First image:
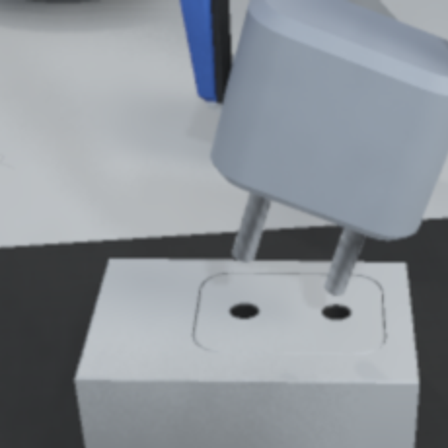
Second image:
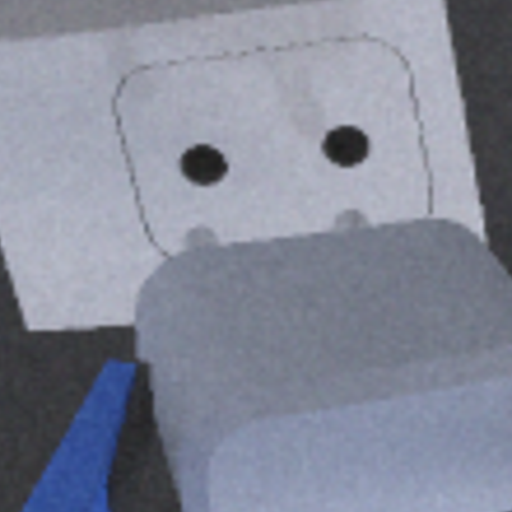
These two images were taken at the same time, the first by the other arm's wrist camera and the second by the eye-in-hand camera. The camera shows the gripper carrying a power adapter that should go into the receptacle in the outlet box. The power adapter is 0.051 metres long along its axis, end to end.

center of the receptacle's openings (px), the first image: (290, 311)
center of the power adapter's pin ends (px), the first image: (288, 274)
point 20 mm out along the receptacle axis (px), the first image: (289, 224)
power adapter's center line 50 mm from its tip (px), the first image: (367, 32)
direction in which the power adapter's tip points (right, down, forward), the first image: [-0.31, 0.71, 0.63]
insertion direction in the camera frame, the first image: [-0.03, 0.77, 0.64]
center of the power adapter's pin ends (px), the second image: (274, 231)
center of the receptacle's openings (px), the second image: (274, 156)
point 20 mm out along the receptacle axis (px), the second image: (264, 230)
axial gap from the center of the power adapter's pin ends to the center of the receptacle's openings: 11.6 mm
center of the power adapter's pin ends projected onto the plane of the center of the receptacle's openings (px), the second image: (279, 188)
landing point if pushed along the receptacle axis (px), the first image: (288, 324)
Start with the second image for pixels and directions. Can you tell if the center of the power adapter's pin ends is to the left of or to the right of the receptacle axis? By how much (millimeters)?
right, 1.2 mm
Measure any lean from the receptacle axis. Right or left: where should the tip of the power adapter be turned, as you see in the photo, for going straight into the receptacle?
right
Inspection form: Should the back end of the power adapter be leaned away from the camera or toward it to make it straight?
The back end should be leaned 3° away from the camera.
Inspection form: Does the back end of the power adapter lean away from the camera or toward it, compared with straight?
The back end leans 3° toward the camera.
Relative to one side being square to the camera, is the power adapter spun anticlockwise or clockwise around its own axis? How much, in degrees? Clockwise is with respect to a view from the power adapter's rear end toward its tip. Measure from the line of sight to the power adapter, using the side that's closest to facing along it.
clockwise, 21 deg
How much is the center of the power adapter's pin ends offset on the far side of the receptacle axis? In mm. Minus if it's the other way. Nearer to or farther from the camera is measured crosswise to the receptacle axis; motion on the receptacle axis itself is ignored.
4.8
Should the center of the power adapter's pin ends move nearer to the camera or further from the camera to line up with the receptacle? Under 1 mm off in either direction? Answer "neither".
nearer
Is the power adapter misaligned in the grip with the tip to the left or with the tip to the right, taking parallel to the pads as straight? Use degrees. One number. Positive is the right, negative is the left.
-17
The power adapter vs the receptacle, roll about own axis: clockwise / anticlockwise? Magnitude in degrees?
clockwise, 10 deg
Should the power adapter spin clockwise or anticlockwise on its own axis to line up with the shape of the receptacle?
anticlockwise
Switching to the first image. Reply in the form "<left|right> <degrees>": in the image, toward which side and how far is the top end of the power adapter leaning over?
right 16
